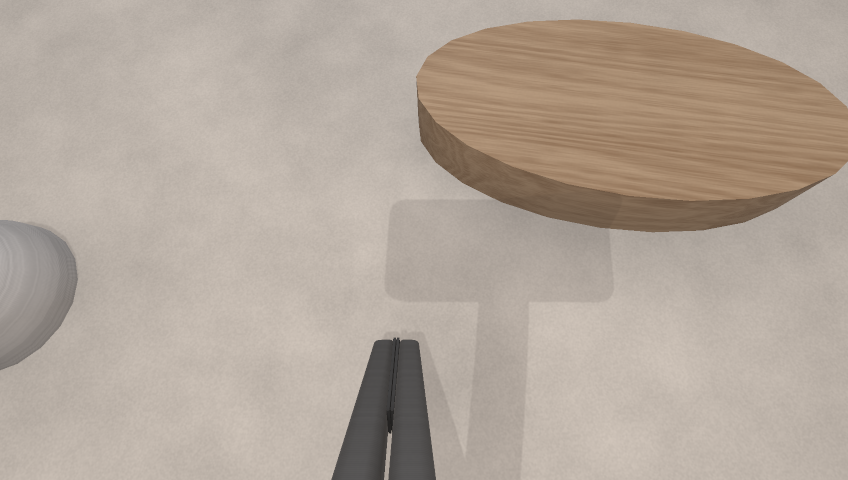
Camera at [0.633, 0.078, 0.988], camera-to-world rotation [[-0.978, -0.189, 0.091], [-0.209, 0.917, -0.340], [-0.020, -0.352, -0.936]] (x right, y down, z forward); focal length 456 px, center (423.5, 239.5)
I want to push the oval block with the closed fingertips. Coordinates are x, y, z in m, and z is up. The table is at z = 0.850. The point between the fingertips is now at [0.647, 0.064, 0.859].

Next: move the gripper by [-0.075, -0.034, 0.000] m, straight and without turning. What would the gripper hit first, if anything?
Nothing

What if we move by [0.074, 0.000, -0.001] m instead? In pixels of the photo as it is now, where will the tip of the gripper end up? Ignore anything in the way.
[155, 296]

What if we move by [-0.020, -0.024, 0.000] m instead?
[482, 282]
